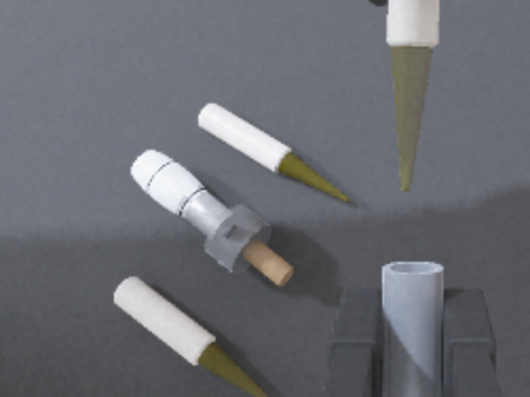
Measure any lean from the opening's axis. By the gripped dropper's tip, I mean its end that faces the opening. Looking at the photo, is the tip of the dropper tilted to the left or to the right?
To the left.
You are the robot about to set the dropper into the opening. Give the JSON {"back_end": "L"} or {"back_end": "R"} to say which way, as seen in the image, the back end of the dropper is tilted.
{"back_end": "R"}
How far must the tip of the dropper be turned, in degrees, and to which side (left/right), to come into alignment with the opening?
2 degrees, right
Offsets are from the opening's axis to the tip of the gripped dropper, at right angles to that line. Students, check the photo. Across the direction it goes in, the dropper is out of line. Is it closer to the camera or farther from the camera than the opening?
Farther
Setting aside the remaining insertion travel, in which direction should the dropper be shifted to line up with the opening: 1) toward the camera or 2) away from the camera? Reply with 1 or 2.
1
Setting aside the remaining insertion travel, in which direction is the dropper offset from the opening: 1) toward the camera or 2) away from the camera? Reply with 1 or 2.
2
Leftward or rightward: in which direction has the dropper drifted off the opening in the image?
Leftward
